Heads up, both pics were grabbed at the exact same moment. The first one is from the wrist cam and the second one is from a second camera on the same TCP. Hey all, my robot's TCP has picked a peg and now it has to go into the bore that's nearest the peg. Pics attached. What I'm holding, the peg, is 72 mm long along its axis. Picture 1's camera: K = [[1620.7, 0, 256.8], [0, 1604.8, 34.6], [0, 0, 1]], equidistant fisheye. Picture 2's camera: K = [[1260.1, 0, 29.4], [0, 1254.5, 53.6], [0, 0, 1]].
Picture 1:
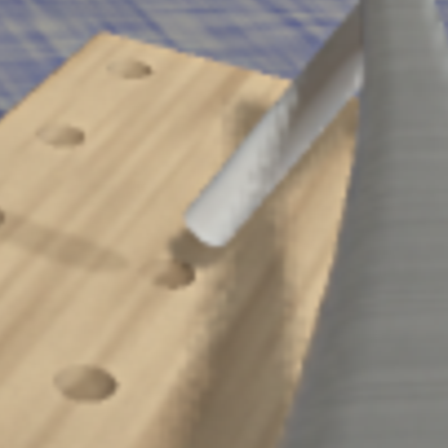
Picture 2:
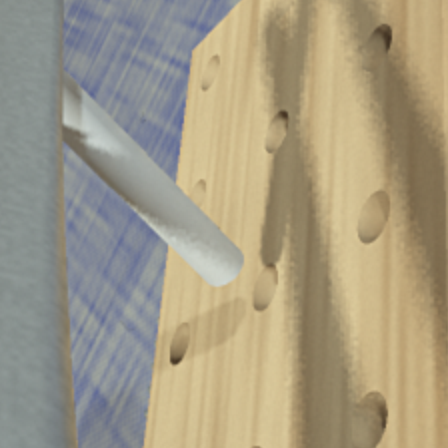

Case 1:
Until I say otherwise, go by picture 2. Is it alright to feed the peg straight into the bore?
Not yet. Tilt the peg's tail end 20° down in the image and 21° away from the camera, pivoting on its leading end. Move the peg 1.0 mm down in the image and 4.5 mm away from the camera. Then slide it straight in.
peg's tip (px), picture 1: [205, 227]
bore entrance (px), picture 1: [168, 273]
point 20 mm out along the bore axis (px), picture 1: [185, 140]
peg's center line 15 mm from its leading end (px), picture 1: [275, 144]
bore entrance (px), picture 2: [265, 287]
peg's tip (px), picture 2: [224, 266]
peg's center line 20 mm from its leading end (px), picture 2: [143, 186]
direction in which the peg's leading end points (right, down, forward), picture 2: [0.62, 0.63, 0.47]
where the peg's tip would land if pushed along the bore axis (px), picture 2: [280, 285]
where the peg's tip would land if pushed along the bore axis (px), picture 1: [196, 287]
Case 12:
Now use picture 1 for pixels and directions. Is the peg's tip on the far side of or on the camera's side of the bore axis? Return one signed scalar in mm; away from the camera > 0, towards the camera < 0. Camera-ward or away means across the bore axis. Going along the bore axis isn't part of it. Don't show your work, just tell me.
-2.5
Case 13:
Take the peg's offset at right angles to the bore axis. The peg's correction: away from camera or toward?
Away from the camera.
